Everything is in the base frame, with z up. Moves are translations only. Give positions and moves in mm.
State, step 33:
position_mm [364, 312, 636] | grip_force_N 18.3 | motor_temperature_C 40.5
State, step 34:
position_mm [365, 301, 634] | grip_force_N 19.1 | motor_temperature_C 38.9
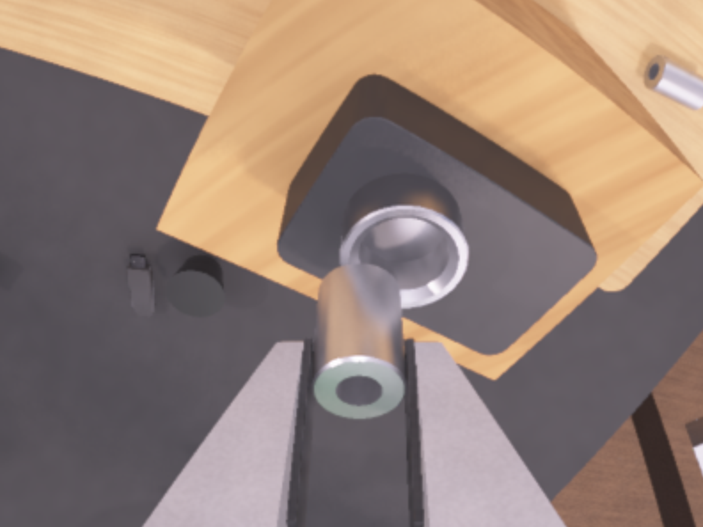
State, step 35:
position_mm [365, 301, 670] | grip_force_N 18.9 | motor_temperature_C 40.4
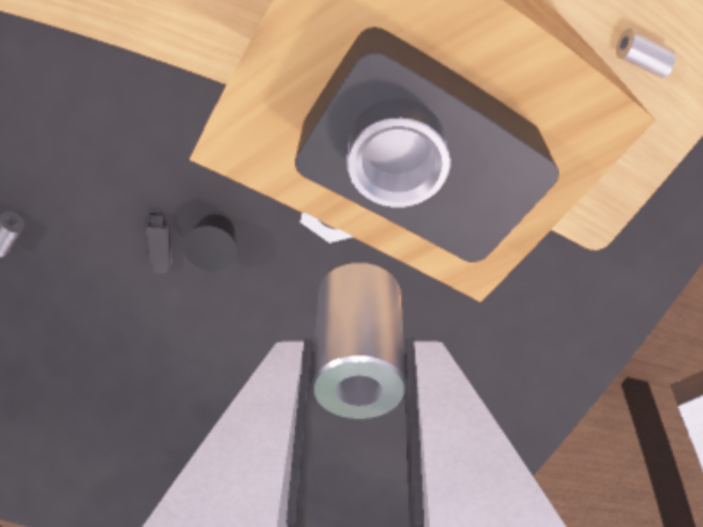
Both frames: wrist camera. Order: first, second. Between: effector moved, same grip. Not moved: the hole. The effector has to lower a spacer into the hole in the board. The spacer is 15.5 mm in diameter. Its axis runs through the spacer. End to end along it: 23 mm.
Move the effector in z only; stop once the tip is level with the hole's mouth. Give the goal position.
[365, 301, 634]

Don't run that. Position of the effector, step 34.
[365, 301, 634]

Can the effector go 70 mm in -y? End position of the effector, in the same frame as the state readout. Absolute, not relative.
[365, 231, 670]

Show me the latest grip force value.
18.9 N
